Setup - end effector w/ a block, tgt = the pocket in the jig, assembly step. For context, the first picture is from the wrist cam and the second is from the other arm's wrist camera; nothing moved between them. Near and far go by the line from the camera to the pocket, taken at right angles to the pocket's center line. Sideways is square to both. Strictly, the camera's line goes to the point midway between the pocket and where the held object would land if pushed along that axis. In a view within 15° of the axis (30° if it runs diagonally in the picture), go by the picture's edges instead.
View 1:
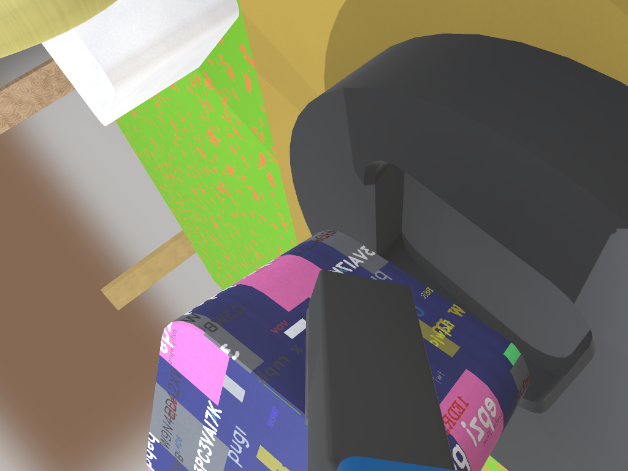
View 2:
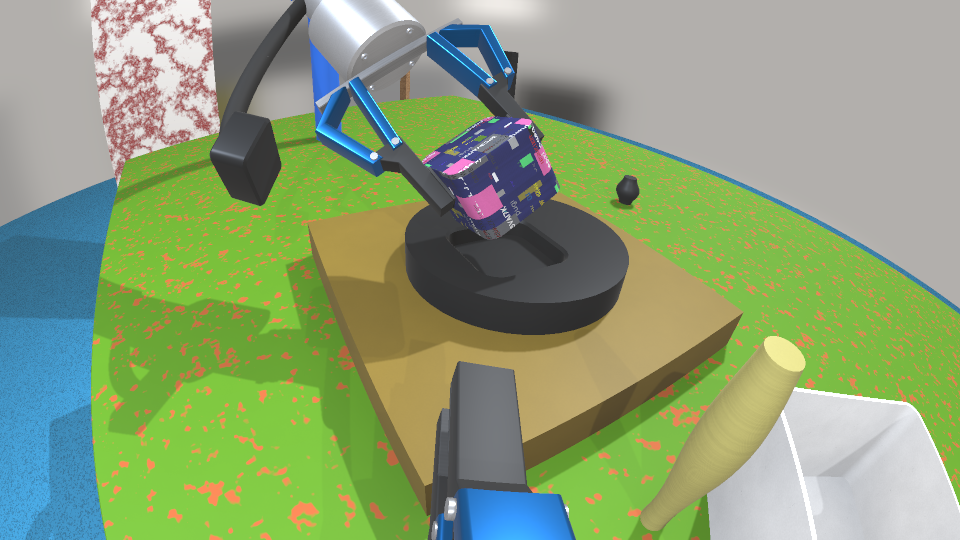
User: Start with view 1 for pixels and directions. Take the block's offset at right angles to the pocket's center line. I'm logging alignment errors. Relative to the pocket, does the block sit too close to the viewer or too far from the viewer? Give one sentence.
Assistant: It sits too close to the viewer.

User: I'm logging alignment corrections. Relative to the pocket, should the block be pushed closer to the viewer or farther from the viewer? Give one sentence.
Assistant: It should be pushed farther from the viewer.

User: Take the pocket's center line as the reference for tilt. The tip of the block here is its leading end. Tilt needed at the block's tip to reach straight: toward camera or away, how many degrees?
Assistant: Toward, 30°

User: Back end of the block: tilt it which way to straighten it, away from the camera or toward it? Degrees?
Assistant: Away from the camera, 30°
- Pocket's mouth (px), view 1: (455, 294)
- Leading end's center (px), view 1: (380, 369)
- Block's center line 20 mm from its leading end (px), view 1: (333, 418)
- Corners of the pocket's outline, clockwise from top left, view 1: (368, 149), (603, 328), (530, 418), (372, 275)
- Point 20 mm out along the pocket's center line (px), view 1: (401, 344)
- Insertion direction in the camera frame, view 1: [0.75, -0.60, 0.28]
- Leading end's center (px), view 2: (505, 202)
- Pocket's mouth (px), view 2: (506, 243)
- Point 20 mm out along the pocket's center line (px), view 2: (509, 216)
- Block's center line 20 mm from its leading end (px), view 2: (491, 176)
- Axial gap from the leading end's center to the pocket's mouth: 29.2 mm
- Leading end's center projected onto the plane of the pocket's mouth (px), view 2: (500, 243)
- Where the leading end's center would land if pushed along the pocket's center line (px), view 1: (462, 293)
